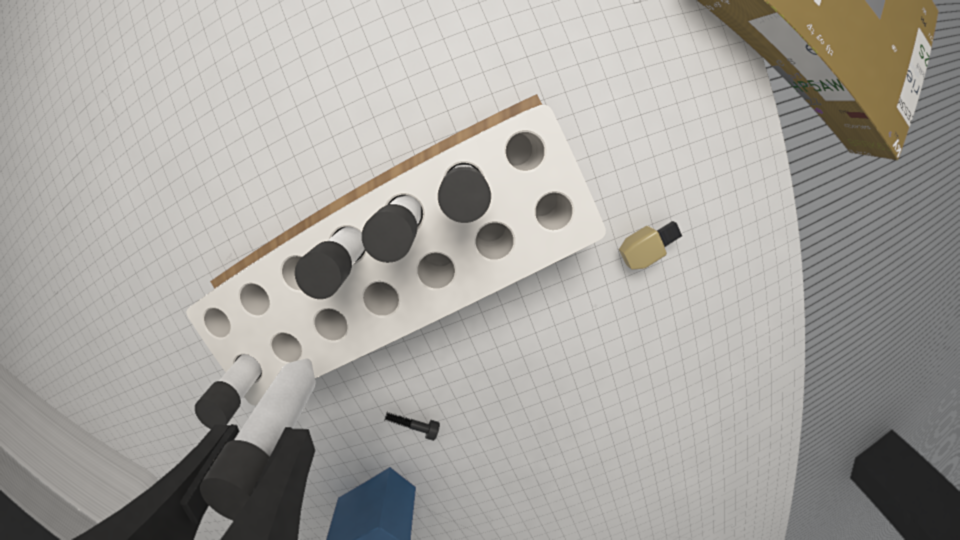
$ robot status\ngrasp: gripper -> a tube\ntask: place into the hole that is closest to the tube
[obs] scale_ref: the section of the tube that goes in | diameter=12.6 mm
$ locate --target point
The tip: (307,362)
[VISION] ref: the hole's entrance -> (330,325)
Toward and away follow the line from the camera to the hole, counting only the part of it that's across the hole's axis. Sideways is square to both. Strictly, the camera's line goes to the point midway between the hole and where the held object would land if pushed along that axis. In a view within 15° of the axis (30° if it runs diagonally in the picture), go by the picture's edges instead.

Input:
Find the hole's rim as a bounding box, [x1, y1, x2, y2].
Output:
[313, 309, 347, 341]
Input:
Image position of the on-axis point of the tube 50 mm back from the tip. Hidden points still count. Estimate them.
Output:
(254,453)
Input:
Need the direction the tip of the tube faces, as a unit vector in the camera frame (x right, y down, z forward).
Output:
[-0.05, -0.30, 0.95]
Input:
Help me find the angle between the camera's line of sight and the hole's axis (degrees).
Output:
30°
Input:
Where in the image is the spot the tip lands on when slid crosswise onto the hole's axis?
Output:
(308,360)
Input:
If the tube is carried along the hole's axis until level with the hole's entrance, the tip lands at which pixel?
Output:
(329,326)
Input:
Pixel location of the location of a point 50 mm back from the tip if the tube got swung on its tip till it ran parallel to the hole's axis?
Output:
(253,453)
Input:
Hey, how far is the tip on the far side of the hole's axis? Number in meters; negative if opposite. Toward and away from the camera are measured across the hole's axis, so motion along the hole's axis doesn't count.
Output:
0.001
